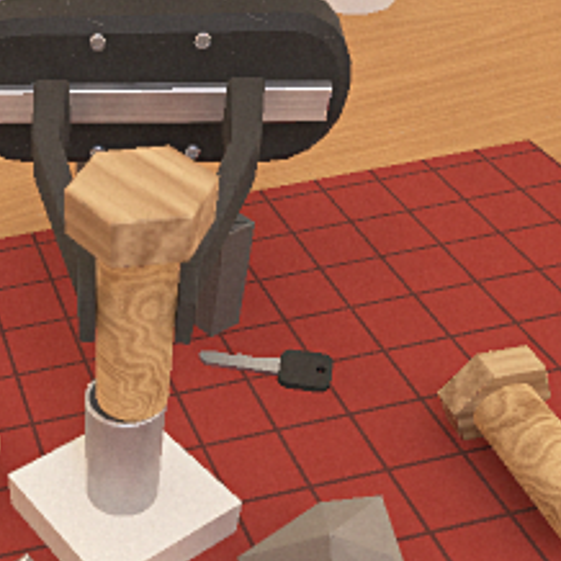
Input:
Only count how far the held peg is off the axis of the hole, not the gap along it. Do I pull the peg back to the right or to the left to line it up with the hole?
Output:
left
